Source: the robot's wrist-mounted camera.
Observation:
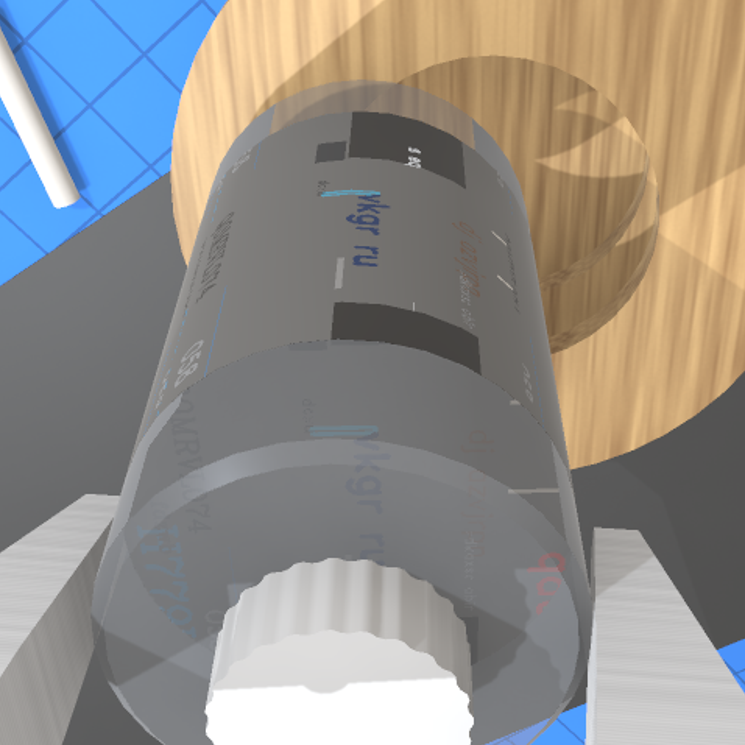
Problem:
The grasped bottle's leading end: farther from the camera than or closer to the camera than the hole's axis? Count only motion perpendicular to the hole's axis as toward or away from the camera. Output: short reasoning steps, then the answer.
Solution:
Leading end at (368, 232), hole at (491, 222)
Gap along the axis ≈ 4.2 mm
Pushed straight in, it lands at (370, 223)
Its miss has a component of 20.1 px farther from the camera
Scale that way ≈ 4.63 px/mm
Offset = 20.1 / 4.63 = 4.3 mm
Answer: Farther

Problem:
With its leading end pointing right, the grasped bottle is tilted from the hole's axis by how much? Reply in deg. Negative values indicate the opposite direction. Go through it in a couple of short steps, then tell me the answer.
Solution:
Leading end at (368, 232)
50 mm back along its center line: (360, 369)
If it were straight, that would be at (337, 369)
The difference has a component of 23.6 px right
At about 6.1 px/mm, that's 23.6 / 6.1 = 3.9 mm
Its tail end leans asin(3.9 / 50) = 4° that way, so its leading end points left
Answer: -4

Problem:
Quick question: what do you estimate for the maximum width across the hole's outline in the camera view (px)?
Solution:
333 px

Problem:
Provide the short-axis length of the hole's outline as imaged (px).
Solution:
306 px

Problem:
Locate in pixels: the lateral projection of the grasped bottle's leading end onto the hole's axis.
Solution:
(491, 231)
